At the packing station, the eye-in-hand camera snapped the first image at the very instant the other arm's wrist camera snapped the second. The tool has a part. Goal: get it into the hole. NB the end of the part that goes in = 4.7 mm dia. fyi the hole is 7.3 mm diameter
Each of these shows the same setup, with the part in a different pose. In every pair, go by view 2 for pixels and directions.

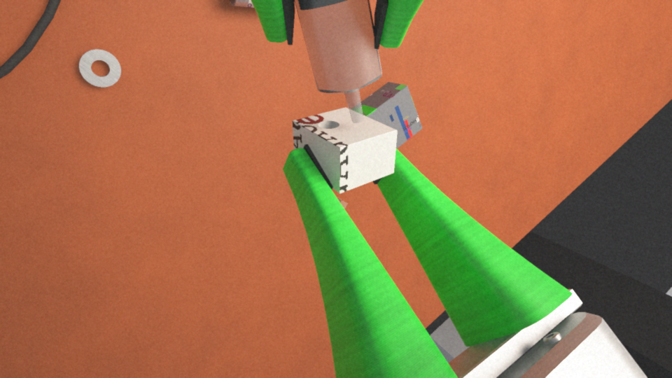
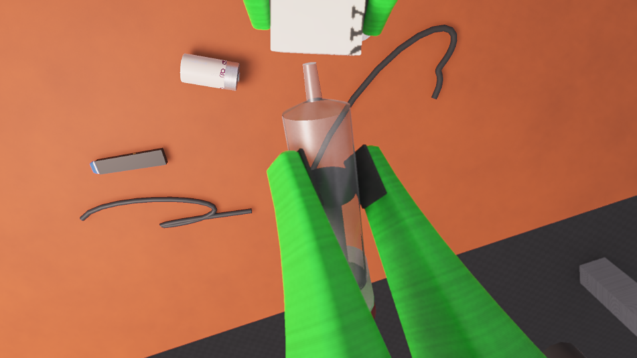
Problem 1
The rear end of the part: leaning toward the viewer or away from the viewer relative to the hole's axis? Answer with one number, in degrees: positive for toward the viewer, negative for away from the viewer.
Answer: -8

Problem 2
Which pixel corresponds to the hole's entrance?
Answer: (328, 54)

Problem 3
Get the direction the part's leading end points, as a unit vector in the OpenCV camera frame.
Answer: [-0.13, -0.89, -0.43]

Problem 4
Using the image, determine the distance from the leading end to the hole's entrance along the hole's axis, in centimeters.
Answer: 0.29

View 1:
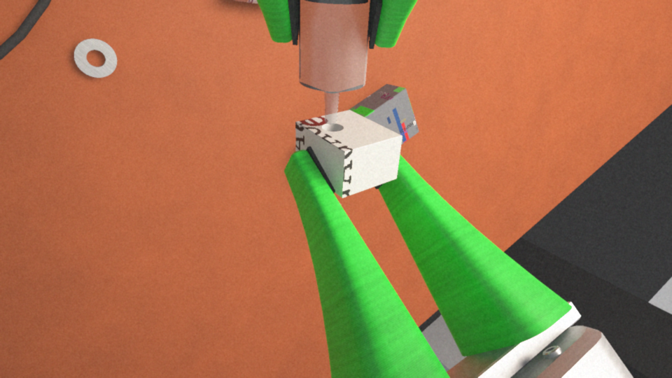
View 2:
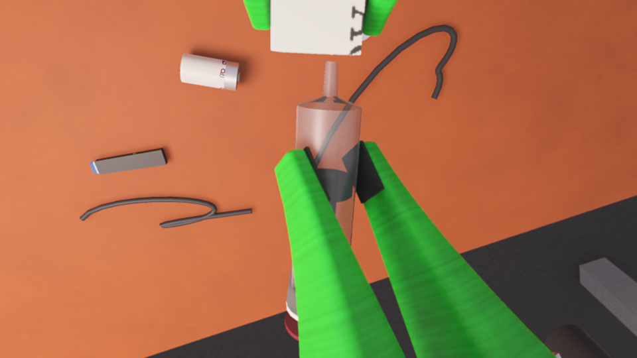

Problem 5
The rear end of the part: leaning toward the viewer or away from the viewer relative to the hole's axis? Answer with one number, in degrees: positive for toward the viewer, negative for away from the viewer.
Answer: 0

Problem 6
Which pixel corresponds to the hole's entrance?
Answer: (328, 54)

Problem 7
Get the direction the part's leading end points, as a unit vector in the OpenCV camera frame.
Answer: [0.05, -0.95, -0.30]

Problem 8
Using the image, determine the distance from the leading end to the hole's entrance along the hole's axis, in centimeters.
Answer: 0.21

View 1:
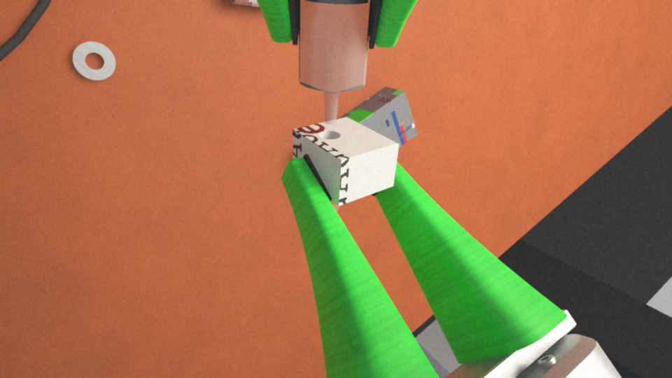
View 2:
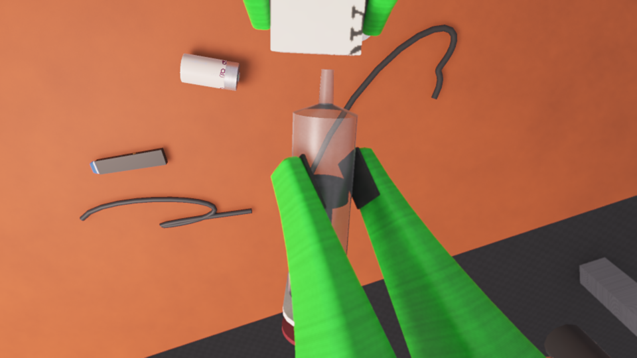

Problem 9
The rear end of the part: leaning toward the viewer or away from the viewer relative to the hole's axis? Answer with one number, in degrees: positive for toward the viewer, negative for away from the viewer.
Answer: 0

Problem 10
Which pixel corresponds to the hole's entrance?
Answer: (328, 54)

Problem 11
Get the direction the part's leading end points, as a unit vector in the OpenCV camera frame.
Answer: [0.05, -0.95, -0.30]

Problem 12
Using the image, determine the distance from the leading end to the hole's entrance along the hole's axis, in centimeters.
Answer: 0.45

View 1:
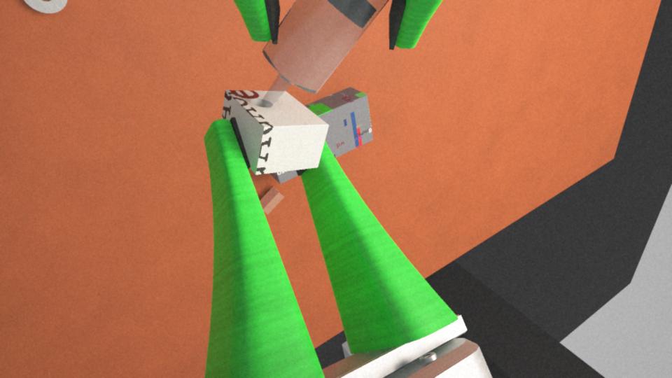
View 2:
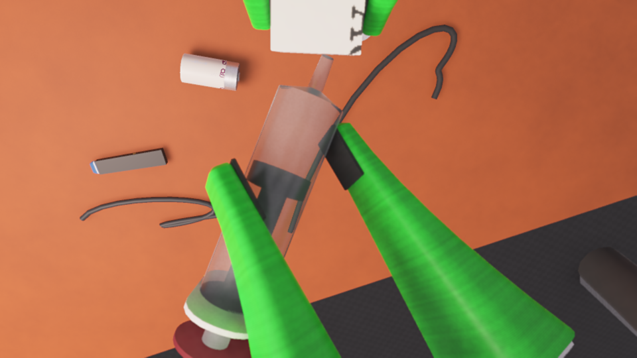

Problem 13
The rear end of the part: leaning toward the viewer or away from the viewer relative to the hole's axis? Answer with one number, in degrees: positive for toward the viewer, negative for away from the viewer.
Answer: 15

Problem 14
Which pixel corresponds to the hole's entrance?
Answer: (328, 54)

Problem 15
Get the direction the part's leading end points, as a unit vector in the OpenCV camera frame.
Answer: [0.37, -0.93, -0.05]

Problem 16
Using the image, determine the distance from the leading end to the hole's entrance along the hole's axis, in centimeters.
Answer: 0.09
